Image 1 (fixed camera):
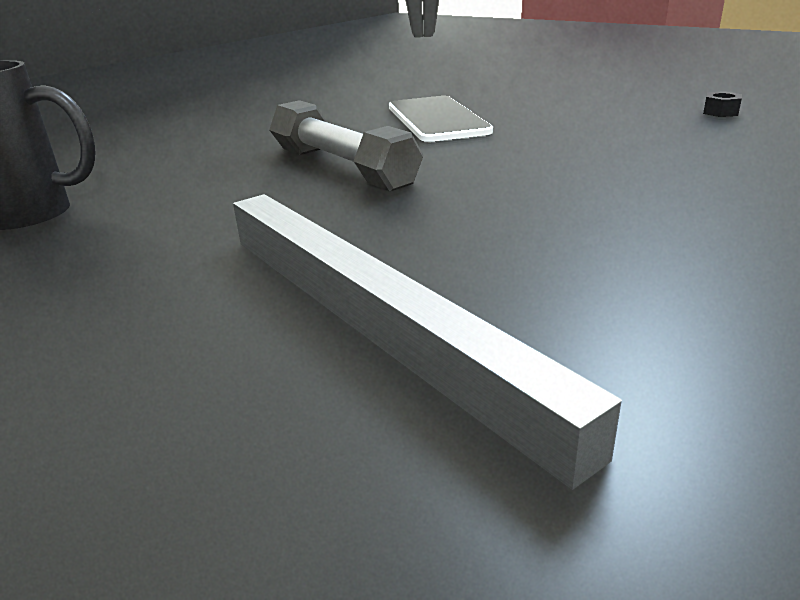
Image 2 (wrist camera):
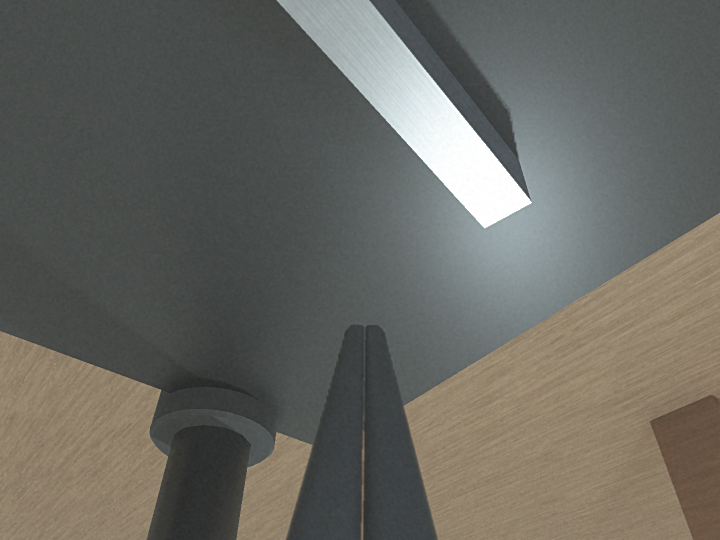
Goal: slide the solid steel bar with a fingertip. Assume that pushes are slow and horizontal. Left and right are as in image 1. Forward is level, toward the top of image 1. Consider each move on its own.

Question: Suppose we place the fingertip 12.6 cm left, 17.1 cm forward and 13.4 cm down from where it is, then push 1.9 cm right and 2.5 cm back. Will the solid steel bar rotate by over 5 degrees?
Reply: No

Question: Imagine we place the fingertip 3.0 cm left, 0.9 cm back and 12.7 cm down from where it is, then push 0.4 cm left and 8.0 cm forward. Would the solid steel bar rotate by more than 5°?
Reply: No

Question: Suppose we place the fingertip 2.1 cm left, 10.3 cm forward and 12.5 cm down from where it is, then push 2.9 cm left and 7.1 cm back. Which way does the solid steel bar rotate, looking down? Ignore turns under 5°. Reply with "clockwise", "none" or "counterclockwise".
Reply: counterclockwise

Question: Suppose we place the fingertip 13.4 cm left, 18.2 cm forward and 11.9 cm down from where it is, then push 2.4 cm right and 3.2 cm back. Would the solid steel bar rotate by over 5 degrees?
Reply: No
